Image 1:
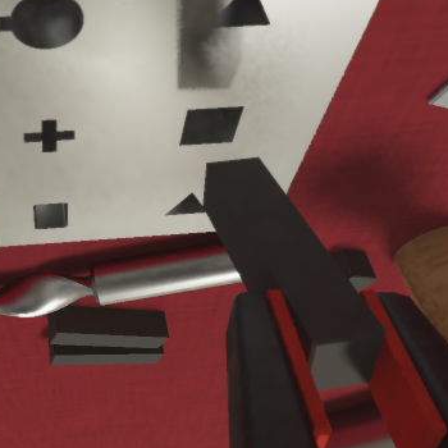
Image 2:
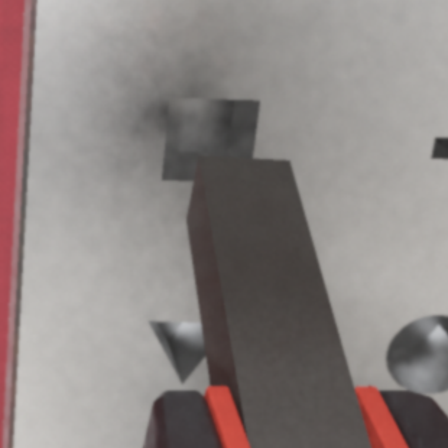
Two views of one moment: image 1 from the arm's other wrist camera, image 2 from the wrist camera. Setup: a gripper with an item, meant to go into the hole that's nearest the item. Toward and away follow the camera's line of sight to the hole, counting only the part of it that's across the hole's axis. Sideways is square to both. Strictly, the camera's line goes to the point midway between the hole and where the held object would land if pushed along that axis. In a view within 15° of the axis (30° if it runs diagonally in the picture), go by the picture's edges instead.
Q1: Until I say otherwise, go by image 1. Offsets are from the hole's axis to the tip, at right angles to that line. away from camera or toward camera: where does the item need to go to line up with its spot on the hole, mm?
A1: away from camera, 0.8 mm
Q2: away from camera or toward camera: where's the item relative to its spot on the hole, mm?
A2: toward camera, 0.8 mm
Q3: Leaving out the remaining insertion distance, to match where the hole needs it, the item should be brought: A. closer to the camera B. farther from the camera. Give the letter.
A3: B
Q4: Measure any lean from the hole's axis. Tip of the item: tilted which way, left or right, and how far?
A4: 10° to the left
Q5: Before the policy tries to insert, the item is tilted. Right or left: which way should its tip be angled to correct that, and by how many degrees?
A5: Right, 10 degrees
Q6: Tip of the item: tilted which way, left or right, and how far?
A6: 10° to the left
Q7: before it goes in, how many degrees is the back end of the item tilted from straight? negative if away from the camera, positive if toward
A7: +17°
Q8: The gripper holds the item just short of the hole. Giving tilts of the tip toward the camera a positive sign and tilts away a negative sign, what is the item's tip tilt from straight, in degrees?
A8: -17°
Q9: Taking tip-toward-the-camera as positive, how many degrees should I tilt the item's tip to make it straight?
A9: 17 degrees
